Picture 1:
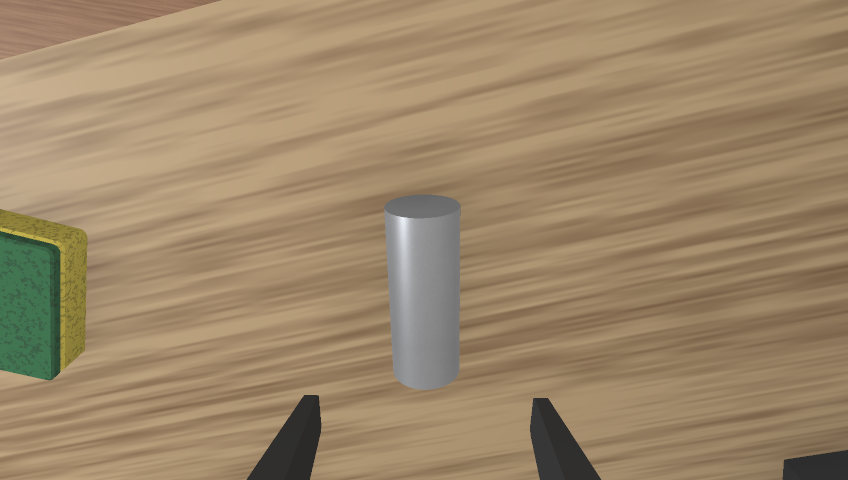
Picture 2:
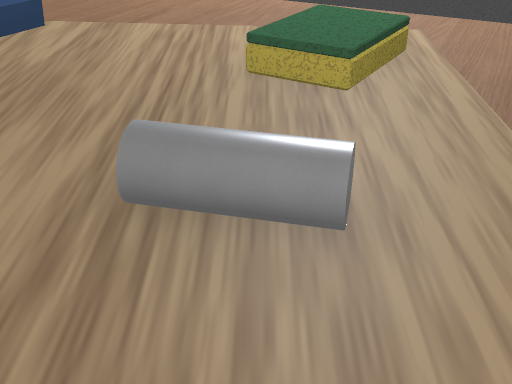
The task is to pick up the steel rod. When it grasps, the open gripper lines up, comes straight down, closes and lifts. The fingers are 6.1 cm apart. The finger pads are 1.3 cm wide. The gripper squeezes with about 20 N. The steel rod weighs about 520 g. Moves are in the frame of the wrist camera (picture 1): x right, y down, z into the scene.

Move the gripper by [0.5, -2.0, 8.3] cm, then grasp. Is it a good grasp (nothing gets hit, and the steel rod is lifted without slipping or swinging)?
Yes.
